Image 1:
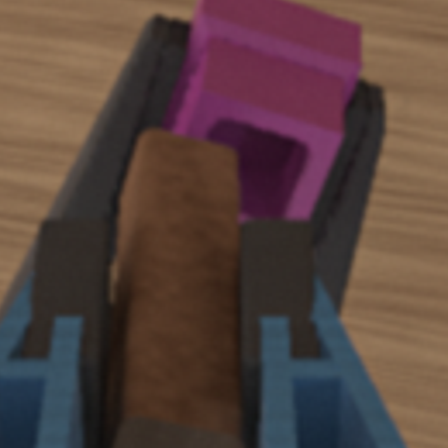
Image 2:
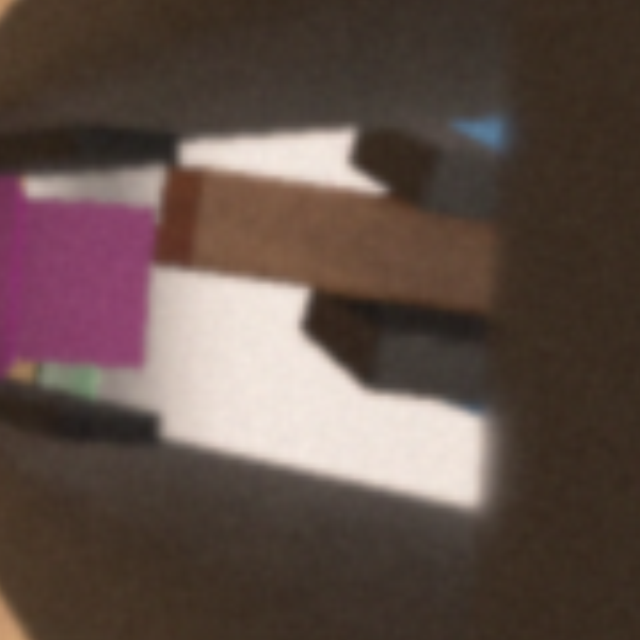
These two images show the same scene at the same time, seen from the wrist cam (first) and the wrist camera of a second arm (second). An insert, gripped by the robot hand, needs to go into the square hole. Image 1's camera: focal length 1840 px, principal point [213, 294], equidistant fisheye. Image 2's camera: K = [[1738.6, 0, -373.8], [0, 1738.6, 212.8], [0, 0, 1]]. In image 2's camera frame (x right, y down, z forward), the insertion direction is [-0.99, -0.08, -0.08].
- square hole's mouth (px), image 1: [248, 173]
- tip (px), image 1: [179, 179]
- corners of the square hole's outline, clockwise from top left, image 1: [216, 116], [313, 147], [280, 228], [185, 198]
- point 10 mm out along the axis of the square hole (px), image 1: [243, 227]
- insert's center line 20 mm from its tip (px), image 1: [175, 302]
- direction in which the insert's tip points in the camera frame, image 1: [0.00, -0.58, 0.82]
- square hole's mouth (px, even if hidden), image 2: [120, 285]
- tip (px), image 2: [177, 217]
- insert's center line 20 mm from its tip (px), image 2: [386, 247]
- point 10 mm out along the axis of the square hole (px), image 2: [226, 293]
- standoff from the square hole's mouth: 4.7 mm
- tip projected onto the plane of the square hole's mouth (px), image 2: [126, 213]
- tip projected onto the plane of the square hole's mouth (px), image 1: [182, 155]
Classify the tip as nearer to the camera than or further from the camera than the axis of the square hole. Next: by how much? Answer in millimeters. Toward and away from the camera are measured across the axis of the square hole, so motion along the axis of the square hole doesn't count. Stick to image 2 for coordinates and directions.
0.2 mm nearer
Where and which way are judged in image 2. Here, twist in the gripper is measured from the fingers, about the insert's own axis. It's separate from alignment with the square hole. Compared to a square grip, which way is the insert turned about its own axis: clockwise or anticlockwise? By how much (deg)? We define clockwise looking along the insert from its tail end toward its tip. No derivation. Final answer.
15.9° clockwise
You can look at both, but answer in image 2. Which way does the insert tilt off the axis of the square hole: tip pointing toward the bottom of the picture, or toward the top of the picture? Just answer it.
up
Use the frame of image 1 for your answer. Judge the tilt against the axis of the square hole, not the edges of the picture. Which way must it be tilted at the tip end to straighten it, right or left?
right
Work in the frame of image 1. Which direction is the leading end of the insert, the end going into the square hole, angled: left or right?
left
